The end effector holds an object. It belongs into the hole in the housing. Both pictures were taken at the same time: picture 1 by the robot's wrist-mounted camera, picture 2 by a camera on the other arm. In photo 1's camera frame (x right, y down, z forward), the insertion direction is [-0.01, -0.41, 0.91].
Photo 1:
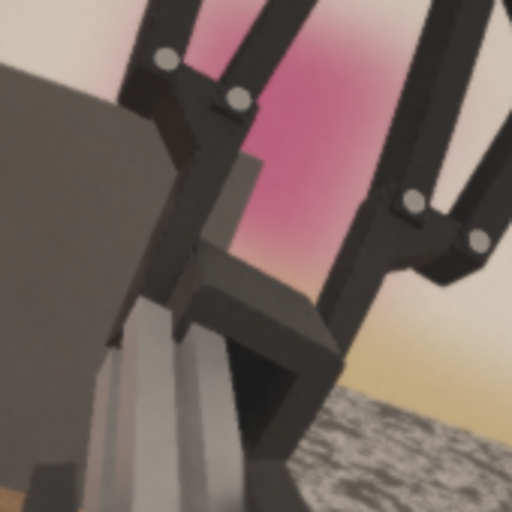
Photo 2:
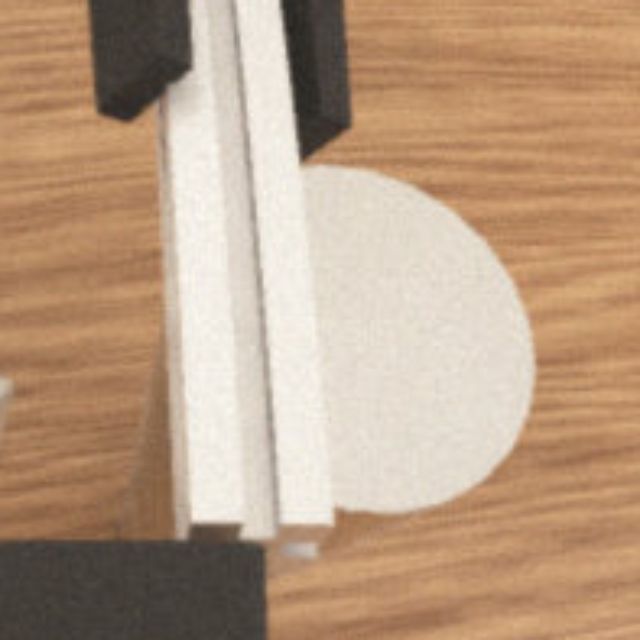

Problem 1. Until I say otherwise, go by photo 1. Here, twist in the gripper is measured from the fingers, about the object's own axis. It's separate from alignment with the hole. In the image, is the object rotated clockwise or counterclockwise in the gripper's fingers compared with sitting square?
clockwise
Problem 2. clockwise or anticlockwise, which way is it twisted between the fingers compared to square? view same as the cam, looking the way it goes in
clockwise
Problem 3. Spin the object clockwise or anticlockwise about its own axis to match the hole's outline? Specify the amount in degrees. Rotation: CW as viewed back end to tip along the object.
1° clockwise
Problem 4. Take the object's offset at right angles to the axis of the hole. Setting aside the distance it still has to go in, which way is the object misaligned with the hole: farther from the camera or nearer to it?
Nearer
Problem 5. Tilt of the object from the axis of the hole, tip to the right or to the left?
Right
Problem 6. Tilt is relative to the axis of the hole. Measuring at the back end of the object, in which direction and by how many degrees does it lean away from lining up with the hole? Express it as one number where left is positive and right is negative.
+2°
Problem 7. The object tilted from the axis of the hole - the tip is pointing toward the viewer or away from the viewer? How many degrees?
3° toward
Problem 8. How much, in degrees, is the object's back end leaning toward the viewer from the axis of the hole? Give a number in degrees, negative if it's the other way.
-3
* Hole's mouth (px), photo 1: (235, 393)
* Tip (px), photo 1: (160, 356)
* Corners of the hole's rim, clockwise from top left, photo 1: (217, 331), (299, 375), (252, 453), (170, 411)
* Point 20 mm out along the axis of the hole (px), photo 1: (245, 433)
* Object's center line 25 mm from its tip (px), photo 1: (161, 415)
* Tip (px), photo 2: (252, 549)
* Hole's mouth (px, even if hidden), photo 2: (121, 579)
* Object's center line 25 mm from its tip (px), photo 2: (239, 350)
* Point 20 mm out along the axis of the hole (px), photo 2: (118, 410)
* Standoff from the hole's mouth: 3.4 mm
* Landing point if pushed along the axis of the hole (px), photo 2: (253, 579)
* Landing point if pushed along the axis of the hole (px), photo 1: (159, 350)
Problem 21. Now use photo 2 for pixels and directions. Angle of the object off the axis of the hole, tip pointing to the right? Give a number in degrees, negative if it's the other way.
1
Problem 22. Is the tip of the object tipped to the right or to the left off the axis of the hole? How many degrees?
1° right
